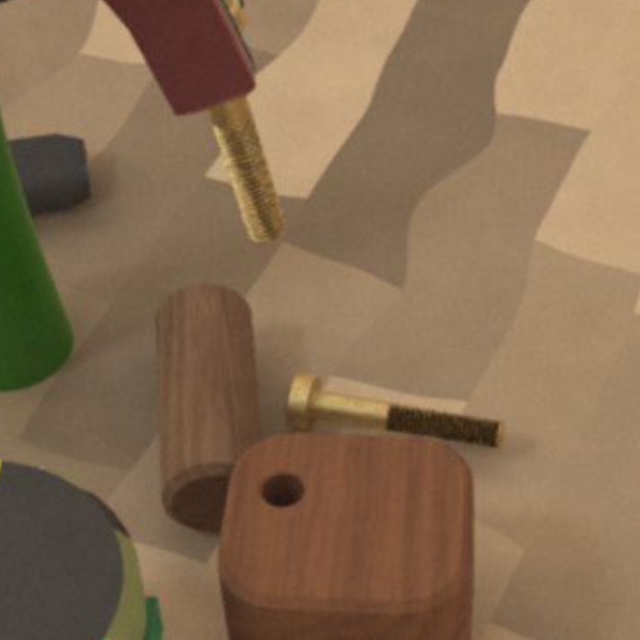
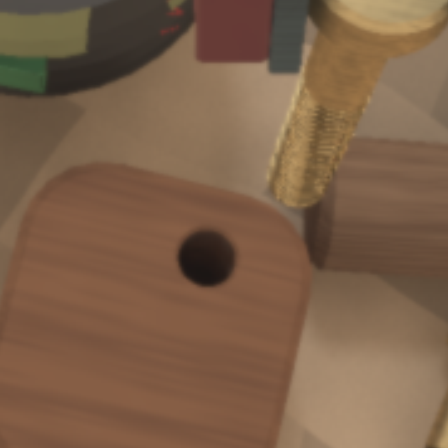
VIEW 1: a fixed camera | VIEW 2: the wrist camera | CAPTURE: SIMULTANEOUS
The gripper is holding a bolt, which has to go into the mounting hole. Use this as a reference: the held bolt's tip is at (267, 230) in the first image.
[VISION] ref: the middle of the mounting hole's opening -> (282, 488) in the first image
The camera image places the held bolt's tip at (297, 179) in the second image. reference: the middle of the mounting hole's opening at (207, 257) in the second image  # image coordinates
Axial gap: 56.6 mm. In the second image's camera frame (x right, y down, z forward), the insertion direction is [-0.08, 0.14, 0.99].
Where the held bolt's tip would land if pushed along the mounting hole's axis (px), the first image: (292, 473)
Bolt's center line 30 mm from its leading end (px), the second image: (356, 36)

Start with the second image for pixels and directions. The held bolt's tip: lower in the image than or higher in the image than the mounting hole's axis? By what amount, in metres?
Lower, 0.0020 m

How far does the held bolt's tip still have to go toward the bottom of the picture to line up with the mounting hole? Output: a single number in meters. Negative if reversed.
-0.0020
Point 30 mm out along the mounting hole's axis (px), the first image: (269, 367)

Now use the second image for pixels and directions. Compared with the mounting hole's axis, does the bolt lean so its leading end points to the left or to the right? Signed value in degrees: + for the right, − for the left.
0
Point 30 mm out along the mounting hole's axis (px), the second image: (233, 212)
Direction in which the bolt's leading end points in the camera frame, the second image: [-0.08, 0.28, 0.96]

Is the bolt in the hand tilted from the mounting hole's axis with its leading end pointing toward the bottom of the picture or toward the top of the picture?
Down
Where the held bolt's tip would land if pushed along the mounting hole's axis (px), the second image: (230, 273)
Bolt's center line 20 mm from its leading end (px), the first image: (235, 130)
